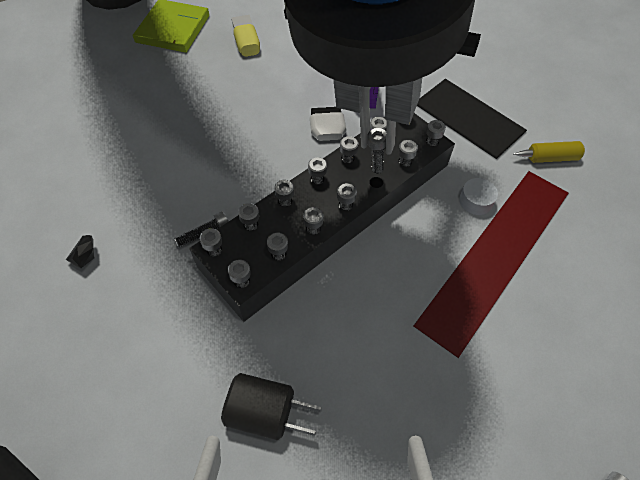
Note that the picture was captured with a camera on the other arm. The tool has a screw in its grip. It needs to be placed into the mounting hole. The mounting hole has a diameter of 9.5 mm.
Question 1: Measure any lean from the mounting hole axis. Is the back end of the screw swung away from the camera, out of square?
No
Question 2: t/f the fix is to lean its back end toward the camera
false
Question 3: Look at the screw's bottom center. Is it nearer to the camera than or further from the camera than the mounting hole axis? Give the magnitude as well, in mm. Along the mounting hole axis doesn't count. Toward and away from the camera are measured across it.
3.5 mm further
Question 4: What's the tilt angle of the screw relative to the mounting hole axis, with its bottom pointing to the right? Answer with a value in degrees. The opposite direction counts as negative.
5
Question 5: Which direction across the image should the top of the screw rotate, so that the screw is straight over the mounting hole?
Right
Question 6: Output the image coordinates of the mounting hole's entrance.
[376, 182]
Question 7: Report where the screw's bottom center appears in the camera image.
[377, 169]
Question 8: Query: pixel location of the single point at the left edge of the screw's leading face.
[371, 168]
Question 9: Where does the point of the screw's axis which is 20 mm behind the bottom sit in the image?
[377, 151]
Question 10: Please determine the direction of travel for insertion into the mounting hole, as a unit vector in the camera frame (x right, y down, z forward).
[-0.02, 0.53, 0.85]
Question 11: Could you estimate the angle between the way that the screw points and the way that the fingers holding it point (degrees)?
0
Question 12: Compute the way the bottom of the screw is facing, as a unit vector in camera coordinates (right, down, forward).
[0.10, 0.44, 0.90]
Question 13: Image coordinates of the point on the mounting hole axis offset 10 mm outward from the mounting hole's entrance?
[377, 173]
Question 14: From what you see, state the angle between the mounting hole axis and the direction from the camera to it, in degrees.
38
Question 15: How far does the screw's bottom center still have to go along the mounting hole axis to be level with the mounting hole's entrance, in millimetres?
9.7 mm
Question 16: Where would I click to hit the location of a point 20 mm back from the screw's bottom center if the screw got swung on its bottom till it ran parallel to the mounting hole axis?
[381, 149]
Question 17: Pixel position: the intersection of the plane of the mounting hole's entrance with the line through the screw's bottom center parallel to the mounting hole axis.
[376, 178]
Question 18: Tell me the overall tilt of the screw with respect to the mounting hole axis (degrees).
9
